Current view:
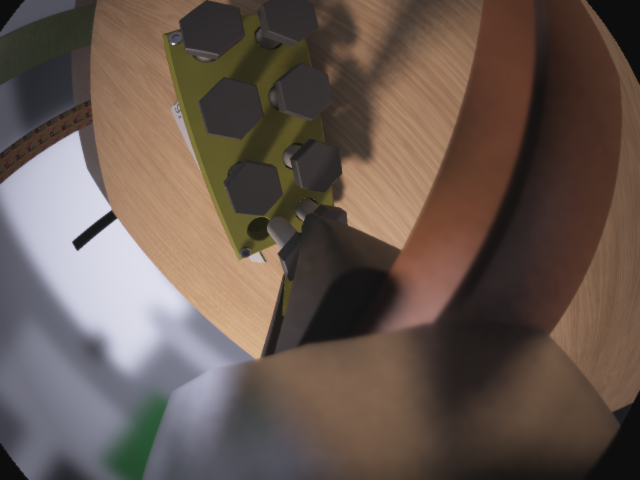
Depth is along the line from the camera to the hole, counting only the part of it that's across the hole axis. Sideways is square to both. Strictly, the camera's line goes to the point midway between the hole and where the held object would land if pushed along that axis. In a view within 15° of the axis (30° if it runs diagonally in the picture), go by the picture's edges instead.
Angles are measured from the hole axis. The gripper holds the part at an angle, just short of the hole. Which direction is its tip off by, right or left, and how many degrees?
Left, 2 degrees
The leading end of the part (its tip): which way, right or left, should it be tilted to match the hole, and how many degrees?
Right, 2°
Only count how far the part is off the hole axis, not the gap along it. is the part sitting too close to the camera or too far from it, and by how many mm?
too far from the camera, 5 mm
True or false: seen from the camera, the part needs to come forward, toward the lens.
True
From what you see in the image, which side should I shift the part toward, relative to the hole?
The left
